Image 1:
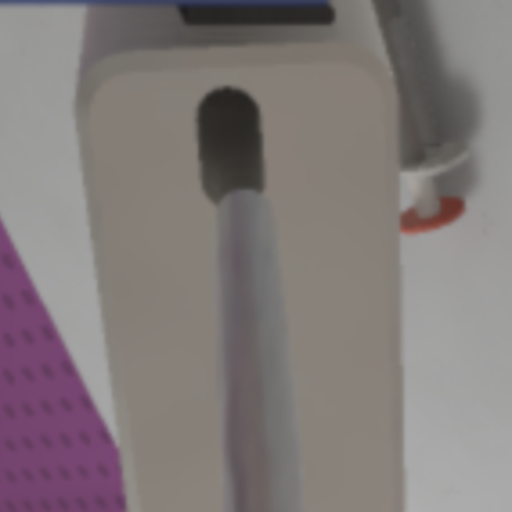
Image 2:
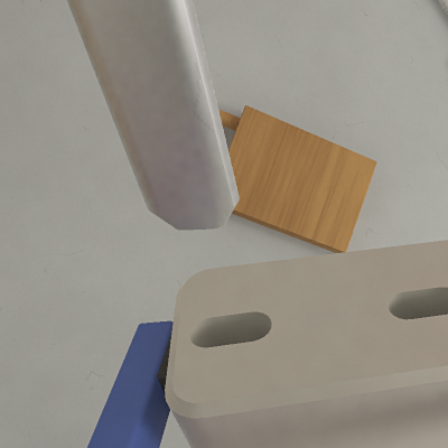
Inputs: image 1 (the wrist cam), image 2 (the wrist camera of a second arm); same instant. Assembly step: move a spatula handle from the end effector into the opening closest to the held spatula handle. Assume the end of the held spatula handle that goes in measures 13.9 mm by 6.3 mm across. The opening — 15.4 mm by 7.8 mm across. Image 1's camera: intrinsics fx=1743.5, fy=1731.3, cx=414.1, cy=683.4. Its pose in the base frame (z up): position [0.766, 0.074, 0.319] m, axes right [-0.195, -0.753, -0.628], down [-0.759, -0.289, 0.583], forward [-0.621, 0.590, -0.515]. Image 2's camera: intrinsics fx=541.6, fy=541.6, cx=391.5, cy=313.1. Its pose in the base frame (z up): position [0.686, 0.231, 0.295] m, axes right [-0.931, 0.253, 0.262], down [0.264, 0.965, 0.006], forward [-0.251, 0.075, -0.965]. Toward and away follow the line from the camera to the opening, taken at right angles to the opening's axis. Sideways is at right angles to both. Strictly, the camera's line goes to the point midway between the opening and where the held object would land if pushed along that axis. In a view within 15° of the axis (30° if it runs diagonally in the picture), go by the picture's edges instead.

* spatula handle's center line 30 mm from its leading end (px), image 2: [136, 18]
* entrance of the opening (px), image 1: [230, 150]
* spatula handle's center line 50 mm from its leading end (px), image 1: [261, 472]
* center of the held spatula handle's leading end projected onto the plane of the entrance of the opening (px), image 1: [236, 152]
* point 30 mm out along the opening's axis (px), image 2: [188, 196]
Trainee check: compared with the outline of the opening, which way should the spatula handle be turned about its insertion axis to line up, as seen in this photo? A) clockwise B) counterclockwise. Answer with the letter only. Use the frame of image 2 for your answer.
B
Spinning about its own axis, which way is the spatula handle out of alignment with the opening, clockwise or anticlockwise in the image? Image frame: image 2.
It's out clockwise.
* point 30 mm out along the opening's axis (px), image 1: [238, 253]
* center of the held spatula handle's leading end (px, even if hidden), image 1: [242, 235]
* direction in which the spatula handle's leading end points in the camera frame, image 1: [-0.11, -0.62, 0.78]
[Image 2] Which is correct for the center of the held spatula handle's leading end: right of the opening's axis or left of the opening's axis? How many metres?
right, 0.0005 m
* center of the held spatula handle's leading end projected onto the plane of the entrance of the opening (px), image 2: [232, 326]
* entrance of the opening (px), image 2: [231, 329]
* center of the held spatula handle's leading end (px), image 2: [200, 222]
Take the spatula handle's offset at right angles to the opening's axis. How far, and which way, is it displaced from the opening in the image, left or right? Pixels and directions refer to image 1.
0.6 mm right
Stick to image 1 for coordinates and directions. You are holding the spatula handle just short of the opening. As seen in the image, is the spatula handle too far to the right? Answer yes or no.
Yes
